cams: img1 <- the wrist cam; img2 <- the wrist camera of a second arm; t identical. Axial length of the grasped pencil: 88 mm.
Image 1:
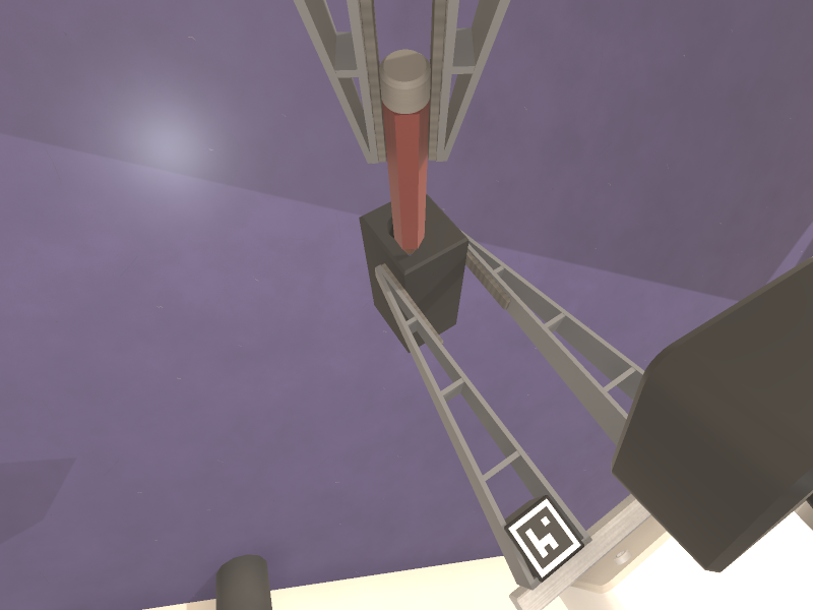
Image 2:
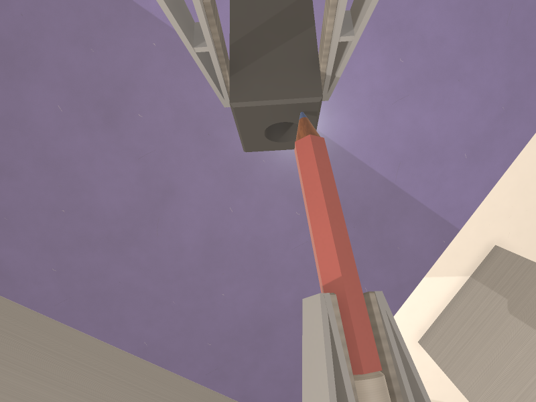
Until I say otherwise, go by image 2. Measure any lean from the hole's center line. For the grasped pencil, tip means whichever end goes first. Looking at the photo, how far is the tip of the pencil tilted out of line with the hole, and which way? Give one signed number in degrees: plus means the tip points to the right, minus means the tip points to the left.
-6°
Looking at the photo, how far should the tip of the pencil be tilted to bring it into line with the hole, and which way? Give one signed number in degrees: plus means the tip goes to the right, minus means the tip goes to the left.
6°
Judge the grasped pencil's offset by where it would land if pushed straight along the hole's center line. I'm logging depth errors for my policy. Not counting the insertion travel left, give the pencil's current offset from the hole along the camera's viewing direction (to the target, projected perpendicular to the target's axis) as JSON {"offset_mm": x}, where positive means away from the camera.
{"offset_mm": -12.8}
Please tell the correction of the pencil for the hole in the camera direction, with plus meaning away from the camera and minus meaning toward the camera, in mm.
+12.8 mm
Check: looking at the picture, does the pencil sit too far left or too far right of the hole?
Too far right
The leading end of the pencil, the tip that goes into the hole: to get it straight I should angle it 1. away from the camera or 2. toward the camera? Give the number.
2
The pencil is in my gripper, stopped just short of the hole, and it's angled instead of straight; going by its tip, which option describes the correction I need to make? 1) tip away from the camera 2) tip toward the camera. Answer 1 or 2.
2
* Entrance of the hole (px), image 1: (405, 226)
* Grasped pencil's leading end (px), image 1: (409, 254)
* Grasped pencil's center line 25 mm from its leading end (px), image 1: (408, 221)
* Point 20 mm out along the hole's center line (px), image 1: (403, 190)
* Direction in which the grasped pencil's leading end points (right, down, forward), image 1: [0.02, 0.34, 0.94]
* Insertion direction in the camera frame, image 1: [0.03, 0.50, 0.87]
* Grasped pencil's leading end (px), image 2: (301, 112)
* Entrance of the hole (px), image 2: (283, 132)
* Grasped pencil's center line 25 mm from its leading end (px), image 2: (315, 173)
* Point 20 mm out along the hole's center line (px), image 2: (286, 180)
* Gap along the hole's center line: 0.0002 m
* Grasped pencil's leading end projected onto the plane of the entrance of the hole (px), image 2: (301, 112)
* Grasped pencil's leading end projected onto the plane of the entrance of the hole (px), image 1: (409, 255)
